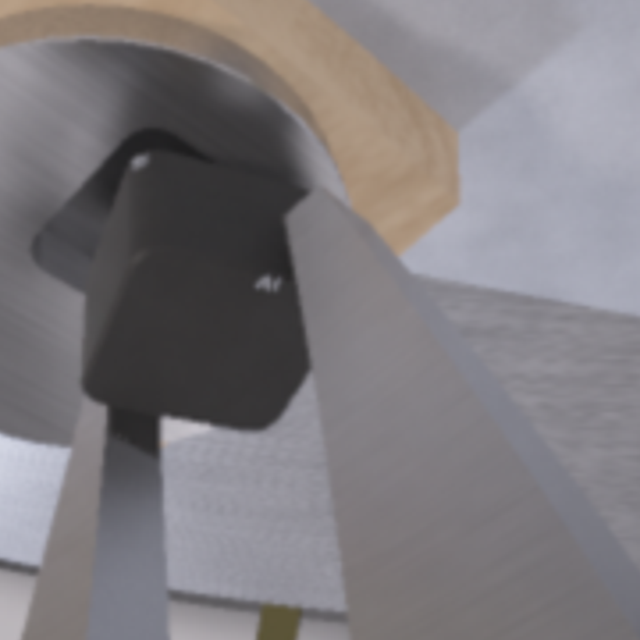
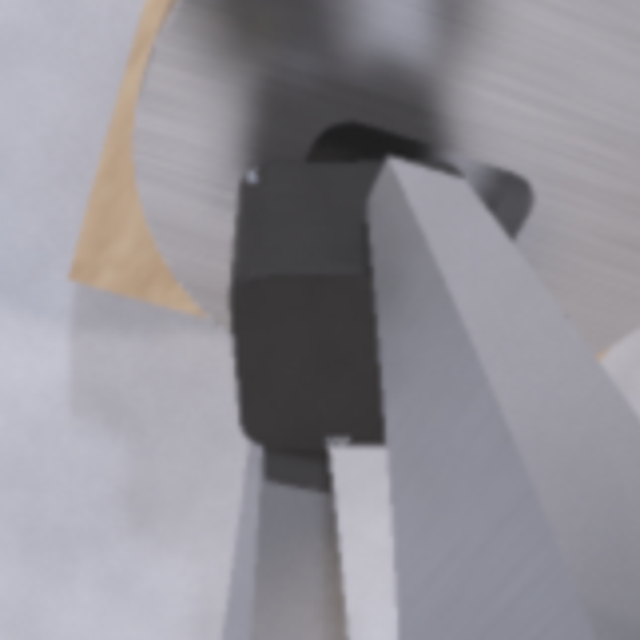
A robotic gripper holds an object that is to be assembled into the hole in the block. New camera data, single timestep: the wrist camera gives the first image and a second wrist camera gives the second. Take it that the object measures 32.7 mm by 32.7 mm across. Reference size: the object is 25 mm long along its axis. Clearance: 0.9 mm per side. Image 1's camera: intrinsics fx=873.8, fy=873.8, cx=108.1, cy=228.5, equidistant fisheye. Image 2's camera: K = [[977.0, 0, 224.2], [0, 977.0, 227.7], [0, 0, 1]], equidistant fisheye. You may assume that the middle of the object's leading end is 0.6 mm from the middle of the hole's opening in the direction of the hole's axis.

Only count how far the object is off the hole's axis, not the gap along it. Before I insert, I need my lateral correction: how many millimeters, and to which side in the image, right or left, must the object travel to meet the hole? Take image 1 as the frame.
6.3 mm, left

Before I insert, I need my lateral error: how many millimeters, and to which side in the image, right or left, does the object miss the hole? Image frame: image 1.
6.3 mm, right

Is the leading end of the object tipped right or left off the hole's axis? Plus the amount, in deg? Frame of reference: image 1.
0.0 degrees

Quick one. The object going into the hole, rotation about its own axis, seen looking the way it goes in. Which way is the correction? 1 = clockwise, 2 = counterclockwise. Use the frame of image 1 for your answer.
1

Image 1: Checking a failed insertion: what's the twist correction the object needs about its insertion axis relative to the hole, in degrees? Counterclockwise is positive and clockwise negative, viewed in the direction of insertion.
-21.1°

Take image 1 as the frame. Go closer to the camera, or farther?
Closer.

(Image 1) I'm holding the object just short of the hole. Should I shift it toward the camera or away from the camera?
I should shift it toward the camera.

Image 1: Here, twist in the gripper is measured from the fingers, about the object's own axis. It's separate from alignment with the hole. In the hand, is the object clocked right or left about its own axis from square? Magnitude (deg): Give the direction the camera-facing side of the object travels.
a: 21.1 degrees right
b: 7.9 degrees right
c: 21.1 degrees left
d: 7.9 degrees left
c
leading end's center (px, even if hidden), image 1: (200, 246)
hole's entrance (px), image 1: (161, 242)
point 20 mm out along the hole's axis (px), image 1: (166, 325)
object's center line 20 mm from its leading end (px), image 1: (209, 330)
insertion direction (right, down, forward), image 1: [0.01, -0.61, 0.80]
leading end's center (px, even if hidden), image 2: (352, 253)
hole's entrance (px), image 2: (393, 241)
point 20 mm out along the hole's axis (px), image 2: (405, 331)
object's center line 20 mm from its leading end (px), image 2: (358, 343)
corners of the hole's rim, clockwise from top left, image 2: (325, 111), (547, 183), (448, 350), (247, 296)
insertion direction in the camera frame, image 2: [0.06, -0.58, 0.81]
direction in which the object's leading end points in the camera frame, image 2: [0.06, -0.58, 0.81]
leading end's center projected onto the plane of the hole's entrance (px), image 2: (351, 250)
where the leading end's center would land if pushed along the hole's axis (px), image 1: (200, 244)
